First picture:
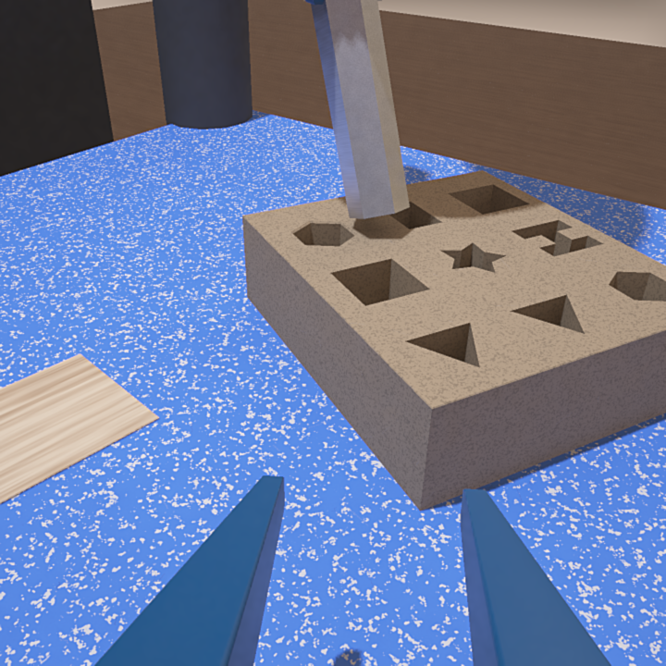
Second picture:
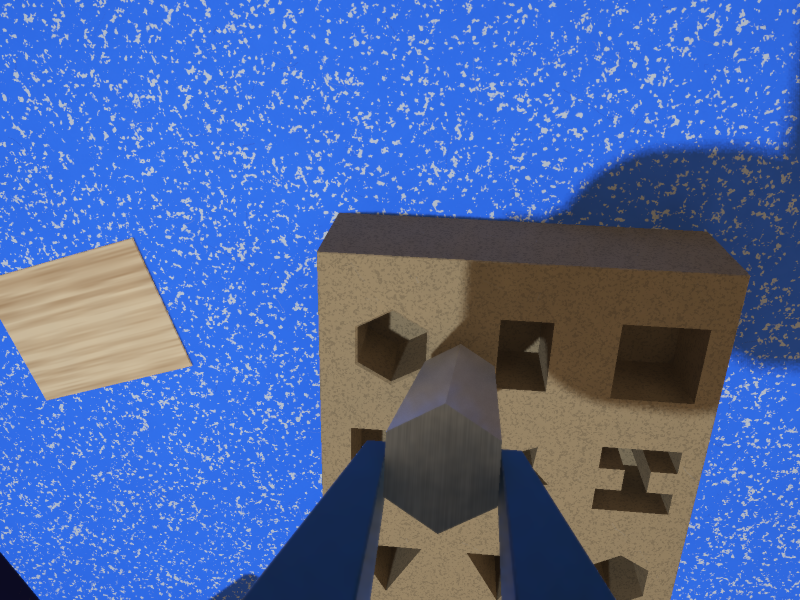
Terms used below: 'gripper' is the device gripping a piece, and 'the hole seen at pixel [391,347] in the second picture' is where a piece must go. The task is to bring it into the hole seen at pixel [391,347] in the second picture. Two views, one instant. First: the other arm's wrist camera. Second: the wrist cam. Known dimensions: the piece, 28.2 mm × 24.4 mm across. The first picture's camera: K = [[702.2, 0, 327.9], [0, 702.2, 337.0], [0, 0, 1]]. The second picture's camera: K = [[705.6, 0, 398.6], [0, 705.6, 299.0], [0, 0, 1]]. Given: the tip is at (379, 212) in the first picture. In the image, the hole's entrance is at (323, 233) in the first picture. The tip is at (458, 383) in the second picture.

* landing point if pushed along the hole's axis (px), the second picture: (458, 371)
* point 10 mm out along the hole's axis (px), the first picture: (324, 212)
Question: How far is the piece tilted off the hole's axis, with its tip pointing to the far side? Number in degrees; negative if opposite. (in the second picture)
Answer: 20
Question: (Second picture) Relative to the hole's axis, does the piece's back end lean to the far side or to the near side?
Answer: near side
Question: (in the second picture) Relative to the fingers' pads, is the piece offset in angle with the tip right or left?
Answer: right
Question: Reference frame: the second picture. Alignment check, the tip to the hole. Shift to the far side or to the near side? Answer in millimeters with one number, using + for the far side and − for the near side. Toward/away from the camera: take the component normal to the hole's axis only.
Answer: -6.4
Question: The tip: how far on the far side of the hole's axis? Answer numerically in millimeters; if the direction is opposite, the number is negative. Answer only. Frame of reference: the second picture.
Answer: 6.4
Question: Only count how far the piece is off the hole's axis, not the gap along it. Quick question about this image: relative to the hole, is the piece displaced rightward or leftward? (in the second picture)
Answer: It's displaced rightward.
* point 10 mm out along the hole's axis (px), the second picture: (388, 361)
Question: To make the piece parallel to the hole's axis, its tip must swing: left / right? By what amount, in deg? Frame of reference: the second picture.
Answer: 4 degrees left
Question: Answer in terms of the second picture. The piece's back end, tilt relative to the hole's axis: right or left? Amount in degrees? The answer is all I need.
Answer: 4 degrees left
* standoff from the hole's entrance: 8.6 mm
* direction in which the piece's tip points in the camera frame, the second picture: [0.12, -0.06, 0.99]
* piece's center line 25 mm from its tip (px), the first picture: (370, 157)
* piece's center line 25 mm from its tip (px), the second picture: (455, 397)
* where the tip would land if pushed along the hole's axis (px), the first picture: (378, 229)
